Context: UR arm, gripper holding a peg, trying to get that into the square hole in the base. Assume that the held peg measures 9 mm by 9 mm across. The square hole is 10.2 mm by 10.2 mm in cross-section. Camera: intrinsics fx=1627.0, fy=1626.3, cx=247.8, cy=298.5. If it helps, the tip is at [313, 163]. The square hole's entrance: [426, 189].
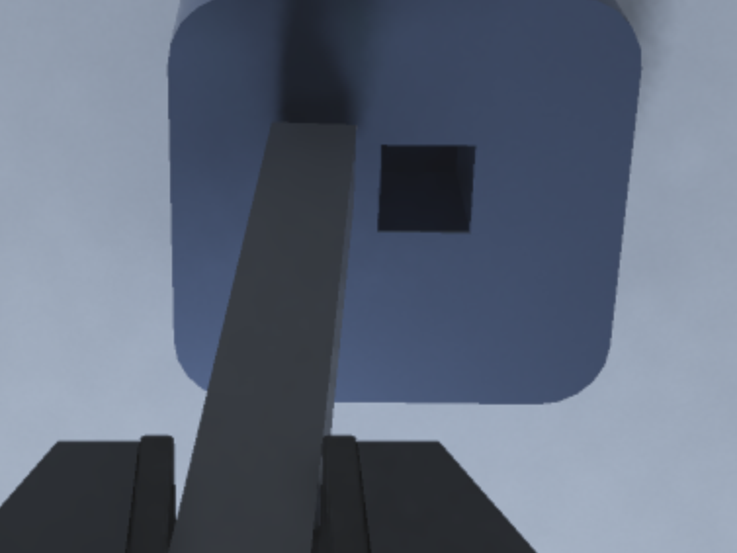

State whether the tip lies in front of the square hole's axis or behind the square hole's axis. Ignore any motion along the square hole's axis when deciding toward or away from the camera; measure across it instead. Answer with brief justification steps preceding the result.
Tip at [313, 163], square hole at [426, 189]
Gap along the axis ≈ 4.3 mm
Pushed straight in, it lands at [312, 148]
Its miss has a component of 53.7 px toward the viewer
Scale that way ≈ 8.47 px/mm
Offset = 53.7 / 8.47 = 6.3 mm
Answer: In front

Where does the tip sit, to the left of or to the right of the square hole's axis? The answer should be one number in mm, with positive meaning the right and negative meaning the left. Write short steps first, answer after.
Tip at [313, 163], square hole at [426, 189]
Gap along the axis ≈ 4.3 mm
Pushed straight in, it lands at [312, 148]
Its miss has a component of 108.6 px to the left
Scale that way ≈ 9.16 px/mm
Offset = 108.6 / 9.16 = 11.9 mm
Answer: -11.9

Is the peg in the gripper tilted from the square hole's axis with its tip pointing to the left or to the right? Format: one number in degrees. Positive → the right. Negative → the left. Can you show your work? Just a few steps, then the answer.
Tip at [313, 163]
50 mm back along its center line: [274, 397]
If it were straight, that would be at [318, 398]
The difference has a component of 44.0 px to the left
At about 12.6 px/mm, that's 44.0 / 12.6 = 3.5 mm
Its rear end leans asin(3.5 / 50) = 4° that way, so its tip points to the right
Answer: 4
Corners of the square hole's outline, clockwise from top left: [381, 145], [475, 146], [470, 232], [378, 231]
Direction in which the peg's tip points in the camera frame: [0.10, -0.45, 0.89]
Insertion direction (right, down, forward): [0.03, -0.45, 0.89]
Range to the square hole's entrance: 18.1 cm
